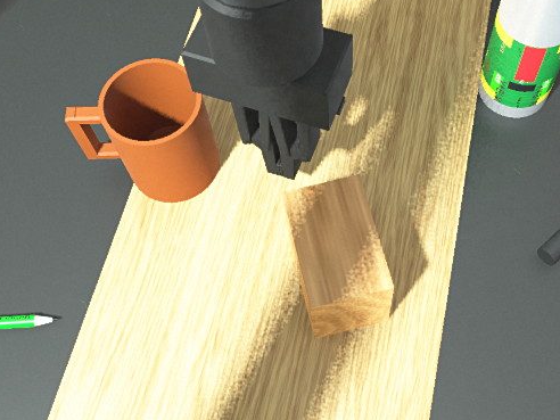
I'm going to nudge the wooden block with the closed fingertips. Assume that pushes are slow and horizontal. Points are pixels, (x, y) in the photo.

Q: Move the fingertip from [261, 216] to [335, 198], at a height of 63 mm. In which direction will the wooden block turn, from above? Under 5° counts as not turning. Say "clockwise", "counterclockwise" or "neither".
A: clockwise
